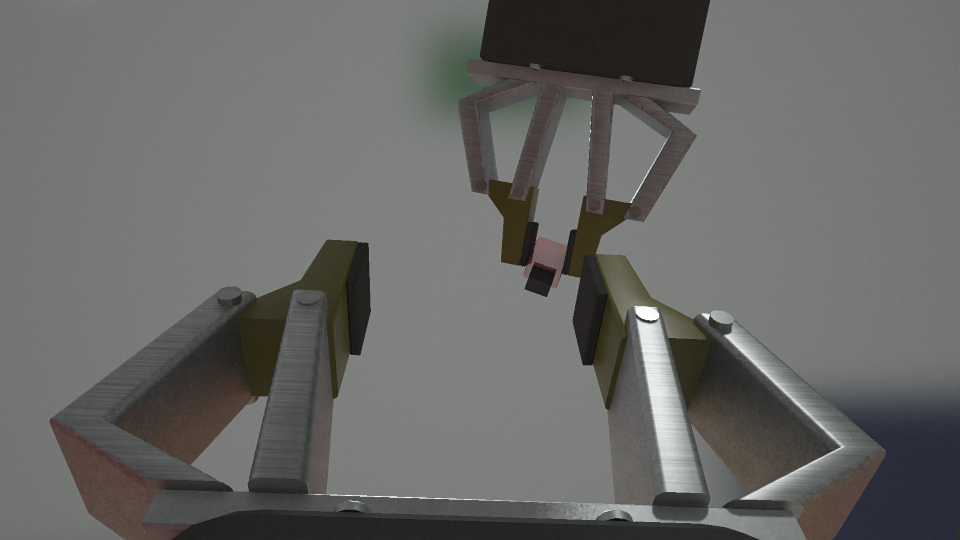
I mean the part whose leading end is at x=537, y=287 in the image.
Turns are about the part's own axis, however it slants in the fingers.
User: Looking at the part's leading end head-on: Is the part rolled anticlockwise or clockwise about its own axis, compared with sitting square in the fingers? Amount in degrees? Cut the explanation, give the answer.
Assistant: Clockwise, 9.9°
